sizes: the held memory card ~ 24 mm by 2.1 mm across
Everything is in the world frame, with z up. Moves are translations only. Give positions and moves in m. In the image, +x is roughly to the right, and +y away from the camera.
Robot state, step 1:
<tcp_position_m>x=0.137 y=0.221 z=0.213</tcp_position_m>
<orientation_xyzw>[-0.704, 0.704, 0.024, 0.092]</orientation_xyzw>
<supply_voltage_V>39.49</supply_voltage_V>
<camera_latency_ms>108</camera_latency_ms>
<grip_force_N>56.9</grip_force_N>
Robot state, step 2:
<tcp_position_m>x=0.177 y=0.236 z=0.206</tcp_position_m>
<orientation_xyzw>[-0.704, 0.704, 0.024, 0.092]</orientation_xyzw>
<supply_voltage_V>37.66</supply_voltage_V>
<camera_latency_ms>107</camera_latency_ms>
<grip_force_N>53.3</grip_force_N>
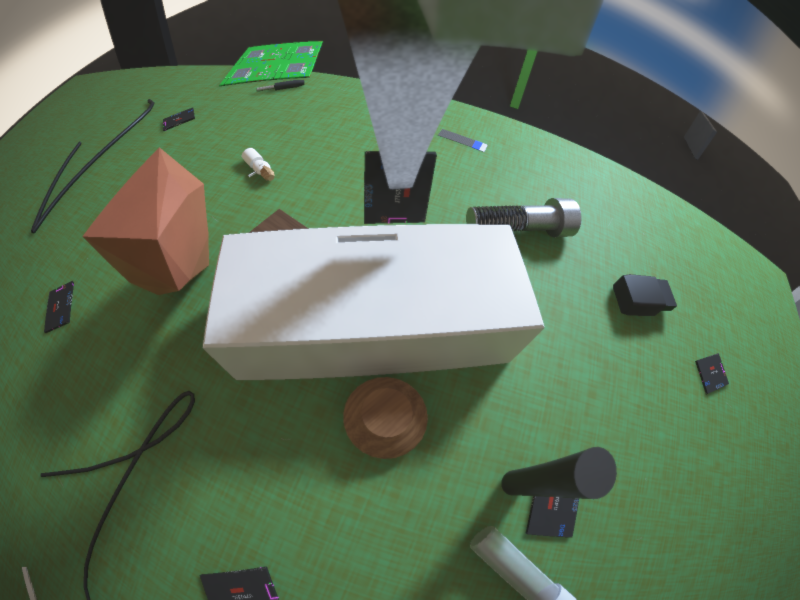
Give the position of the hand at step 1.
x=0.137 y=0.221 z=0.213
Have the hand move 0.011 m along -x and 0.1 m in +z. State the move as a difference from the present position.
x=-0.011 y=0.000 z=0.100
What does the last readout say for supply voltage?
37.66 V
